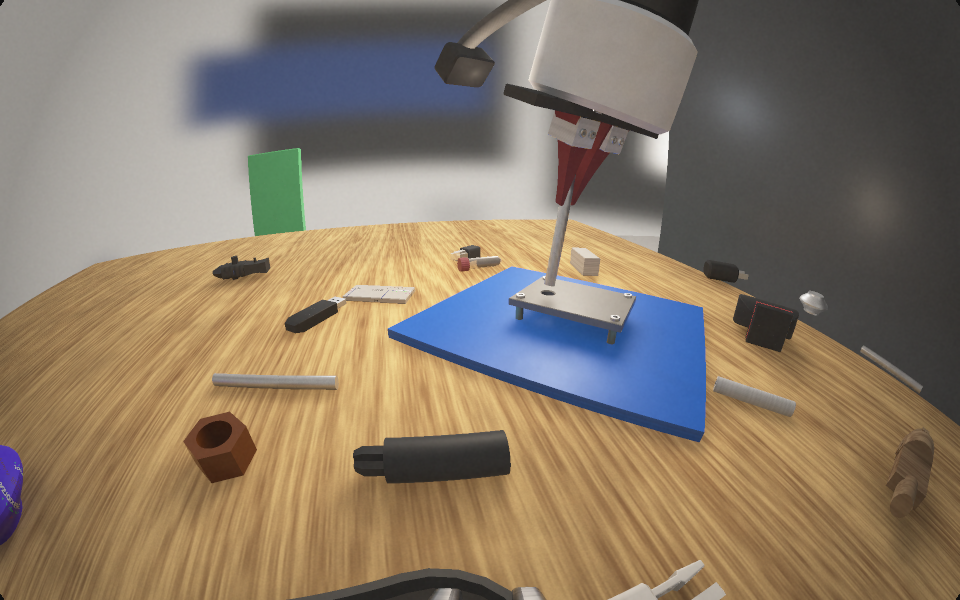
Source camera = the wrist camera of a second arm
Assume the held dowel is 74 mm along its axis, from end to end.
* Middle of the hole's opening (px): [548, 292]
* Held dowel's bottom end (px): [549, 284]
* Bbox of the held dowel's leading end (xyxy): [544, 283, 554, 286]
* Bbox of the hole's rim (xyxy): [541, 290, 554, 295]
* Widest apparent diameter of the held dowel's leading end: 11 px
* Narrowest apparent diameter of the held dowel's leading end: 2 px
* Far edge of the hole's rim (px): [548, 290]
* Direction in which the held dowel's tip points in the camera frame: [-0.15, 0.95, 0.29]
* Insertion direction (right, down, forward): [-0.01, 0.93, 0.37]
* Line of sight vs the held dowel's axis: 78 degrees
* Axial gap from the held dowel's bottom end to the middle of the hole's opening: 0.8 cm
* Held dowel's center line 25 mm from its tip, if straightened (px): [552, 246]
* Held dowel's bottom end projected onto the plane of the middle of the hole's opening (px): [548, 296]
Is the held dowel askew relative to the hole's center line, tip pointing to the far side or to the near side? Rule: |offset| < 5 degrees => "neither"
Near side
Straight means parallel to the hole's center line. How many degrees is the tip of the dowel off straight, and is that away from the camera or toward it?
7°, toward the camera
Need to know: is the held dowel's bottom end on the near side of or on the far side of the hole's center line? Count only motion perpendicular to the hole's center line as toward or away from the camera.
Near side
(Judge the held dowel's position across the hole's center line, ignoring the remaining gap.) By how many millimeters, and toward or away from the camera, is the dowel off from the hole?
6 mm toward the camera.
